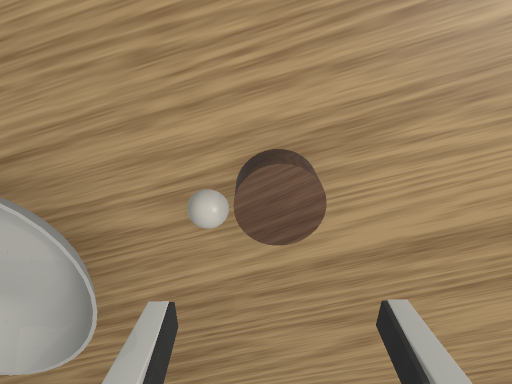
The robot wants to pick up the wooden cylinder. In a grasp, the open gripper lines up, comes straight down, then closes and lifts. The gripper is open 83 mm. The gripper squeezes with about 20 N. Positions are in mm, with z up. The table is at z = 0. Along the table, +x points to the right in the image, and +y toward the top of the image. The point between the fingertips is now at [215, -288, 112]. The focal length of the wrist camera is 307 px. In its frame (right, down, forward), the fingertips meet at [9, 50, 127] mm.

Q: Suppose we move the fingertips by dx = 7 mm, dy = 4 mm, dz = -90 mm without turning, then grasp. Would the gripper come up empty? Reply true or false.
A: false

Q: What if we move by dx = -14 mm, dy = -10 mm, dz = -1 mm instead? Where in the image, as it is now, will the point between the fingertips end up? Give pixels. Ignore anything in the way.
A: [244, 329]

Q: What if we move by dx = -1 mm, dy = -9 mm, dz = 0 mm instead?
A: [275, 329]

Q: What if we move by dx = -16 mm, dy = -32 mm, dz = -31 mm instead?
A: [242, 311]

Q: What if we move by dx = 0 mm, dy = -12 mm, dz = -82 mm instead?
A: [268, 229]
